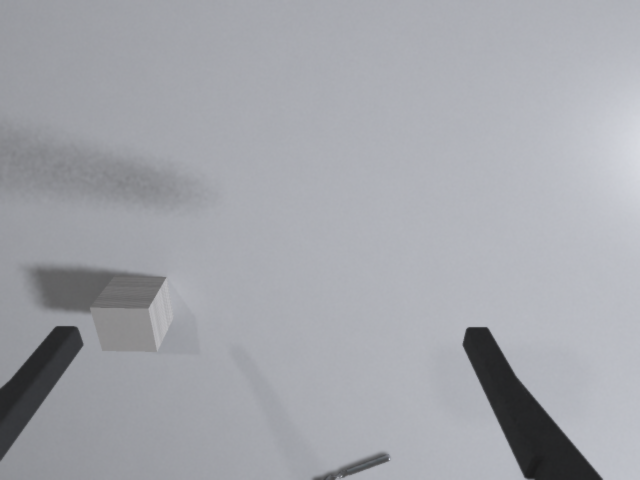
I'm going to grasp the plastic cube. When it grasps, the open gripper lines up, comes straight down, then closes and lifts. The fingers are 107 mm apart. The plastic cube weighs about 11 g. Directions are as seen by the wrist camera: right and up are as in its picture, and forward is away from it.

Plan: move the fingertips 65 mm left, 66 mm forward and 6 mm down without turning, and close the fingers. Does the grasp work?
Yes.

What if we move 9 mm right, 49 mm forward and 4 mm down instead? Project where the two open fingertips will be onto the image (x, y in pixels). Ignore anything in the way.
(177, 317) and (444, 318)

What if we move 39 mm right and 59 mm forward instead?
(256, 302) and (505, 303)

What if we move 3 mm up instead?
(81, 325) and (463, 326)

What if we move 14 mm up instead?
(81, 285) and (463, 287)
